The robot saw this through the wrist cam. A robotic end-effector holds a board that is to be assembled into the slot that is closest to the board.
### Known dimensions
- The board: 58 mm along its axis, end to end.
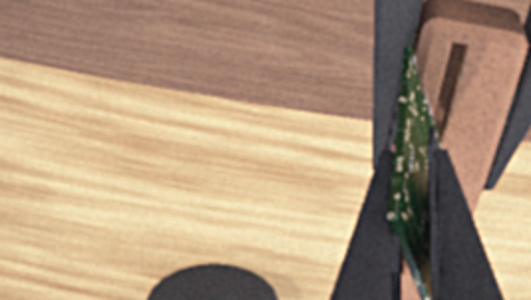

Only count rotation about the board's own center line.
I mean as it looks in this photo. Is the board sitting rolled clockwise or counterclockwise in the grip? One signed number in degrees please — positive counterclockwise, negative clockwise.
15
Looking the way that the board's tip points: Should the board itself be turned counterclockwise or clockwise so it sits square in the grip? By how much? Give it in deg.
clockwise, 15°
